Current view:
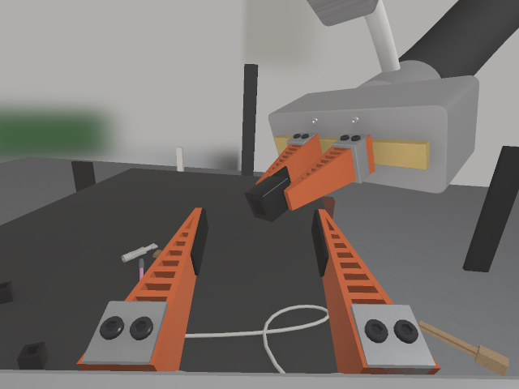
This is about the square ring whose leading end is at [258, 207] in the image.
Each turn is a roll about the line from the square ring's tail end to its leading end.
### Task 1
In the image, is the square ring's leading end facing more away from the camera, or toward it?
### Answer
toward
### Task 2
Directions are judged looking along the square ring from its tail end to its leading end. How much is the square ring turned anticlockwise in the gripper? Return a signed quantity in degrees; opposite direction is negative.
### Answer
-6
